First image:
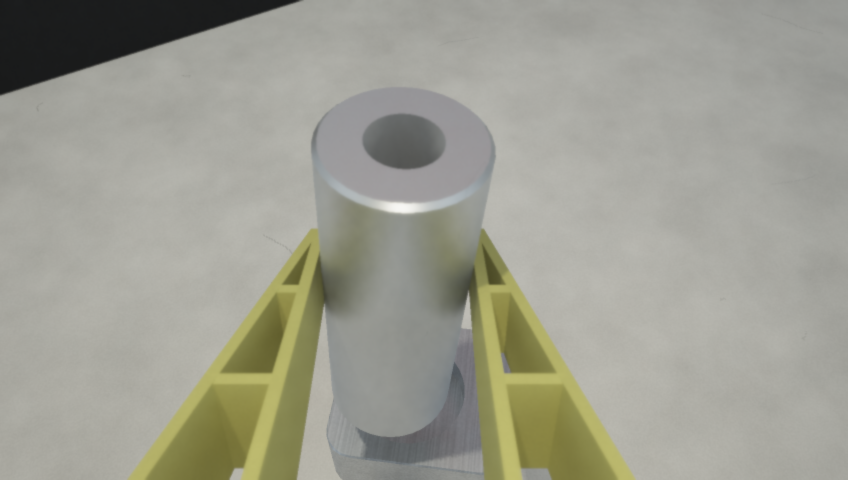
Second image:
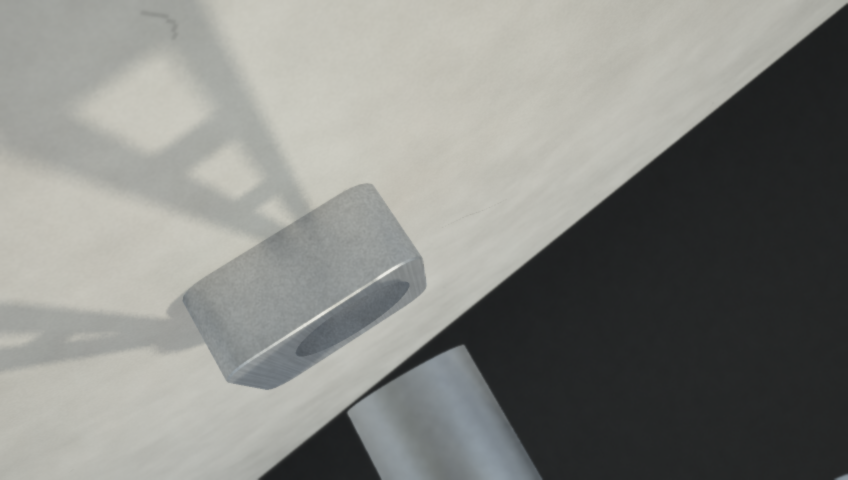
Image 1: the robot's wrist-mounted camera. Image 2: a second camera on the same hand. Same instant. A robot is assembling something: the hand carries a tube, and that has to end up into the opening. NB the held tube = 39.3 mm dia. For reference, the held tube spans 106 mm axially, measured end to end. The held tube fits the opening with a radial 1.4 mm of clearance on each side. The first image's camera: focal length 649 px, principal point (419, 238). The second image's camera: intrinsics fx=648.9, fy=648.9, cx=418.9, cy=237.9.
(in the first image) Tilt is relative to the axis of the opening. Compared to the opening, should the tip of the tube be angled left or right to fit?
Right.
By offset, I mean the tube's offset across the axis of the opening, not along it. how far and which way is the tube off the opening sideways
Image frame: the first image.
6 mm left
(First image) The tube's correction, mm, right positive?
6 mm
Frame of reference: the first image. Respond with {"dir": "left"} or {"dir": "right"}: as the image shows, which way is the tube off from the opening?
{"dir": "left"}
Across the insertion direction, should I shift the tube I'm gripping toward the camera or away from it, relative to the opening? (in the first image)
I should shift it away from the camera.
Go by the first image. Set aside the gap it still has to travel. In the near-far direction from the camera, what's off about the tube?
It's too near the camera.
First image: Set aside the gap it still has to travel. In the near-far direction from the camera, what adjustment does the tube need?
Move it farther from the camera.
